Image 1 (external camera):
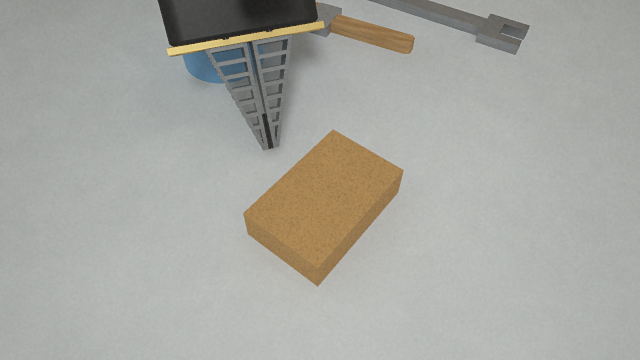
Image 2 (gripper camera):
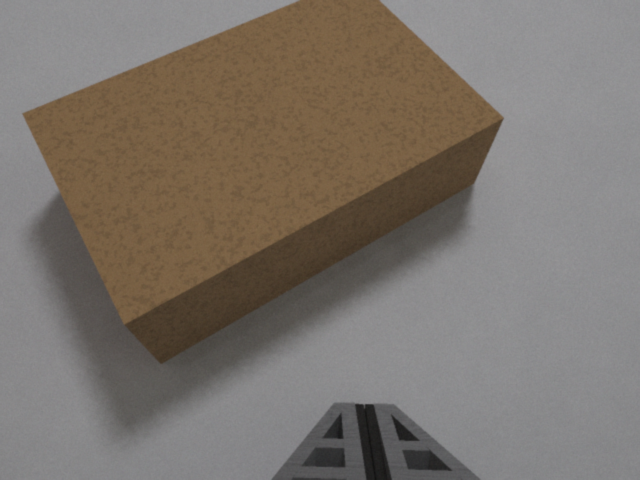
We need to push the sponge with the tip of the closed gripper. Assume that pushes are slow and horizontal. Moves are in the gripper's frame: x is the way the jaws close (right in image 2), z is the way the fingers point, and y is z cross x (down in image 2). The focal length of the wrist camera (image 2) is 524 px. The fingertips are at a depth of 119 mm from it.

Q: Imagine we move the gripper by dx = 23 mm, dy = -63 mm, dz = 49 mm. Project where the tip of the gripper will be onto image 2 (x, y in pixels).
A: (436, 150)

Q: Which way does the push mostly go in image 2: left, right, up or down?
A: up

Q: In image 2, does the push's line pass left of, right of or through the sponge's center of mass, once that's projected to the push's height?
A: Right of it

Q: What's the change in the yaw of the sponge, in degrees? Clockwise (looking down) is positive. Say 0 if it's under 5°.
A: -16
